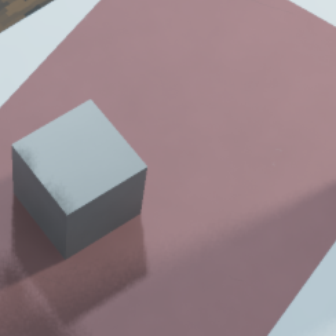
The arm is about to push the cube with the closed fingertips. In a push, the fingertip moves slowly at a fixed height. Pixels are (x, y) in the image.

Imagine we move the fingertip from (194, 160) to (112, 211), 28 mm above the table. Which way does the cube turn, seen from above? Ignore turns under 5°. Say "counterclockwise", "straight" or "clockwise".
clockwise

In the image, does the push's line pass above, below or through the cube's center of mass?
Below it

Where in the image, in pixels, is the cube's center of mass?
(77, 180)
